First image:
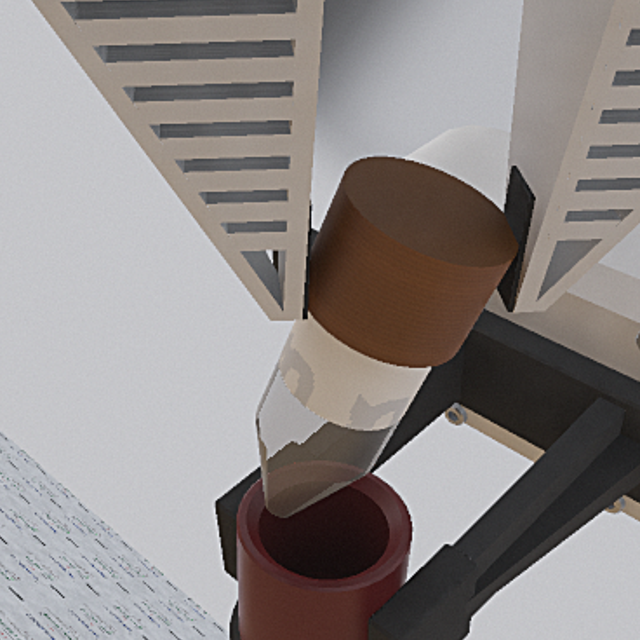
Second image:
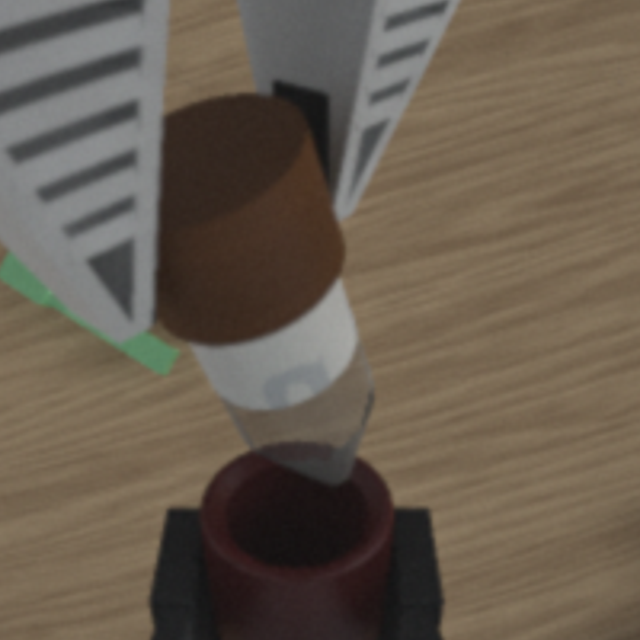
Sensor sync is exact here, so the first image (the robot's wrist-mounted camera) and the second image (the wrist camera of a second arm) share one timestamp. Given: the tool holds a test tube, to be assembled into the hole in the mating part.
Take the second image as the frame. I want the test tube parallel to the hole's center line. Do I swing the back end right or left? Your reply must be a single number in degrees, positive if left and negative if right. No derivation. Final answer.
-15
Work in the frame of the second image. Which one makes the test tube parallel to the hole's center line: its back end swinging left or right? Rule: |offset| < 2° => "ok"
Right
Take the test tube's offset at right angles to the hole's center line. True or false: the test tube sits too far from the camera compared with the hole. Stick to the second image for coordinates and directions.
True
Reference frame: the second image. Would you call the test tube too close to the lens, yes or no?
No
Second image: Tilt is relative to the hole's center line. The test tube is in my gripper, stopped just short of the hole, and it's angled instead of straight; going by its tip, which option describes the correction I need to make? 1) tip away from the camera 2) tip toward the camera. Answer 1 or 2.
2
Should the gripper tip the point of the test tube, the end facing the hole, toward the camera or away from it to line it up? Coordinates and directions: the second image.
Toward the camera
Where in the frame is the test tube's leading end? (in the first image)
x=279, y=505
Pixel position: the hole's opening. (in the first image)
x=324, y=519
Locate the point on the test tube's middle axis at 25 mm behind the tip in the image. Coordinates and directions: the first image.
x=344, y=377
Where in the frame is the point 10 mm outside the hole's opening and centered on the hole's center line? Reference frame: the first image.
x=326, y=467
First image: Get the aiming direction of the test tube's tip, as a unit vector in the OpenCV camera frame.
[-0.29, 0.73, 0.62]
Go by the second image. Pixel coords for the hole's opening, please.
x=296, y=504
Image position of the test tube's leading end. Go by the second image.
x=335, y=471
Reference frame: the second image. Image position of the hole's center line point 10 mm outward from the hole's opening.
x=295, y=447
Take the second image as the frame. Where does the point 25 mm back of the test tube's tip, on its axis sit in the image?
x=279, y=344
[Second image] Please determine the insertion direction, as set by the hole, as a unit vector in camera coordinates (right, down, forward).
[0.02, 0.85, 0.53]
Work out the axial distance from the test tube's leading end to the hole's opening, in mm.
2.0
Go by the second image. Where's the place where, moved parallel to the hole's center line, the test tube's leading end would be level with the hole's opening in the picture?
x=335, y=481
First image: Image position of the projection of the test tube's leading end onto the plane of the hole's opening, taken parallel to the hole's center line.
x=279, y=515
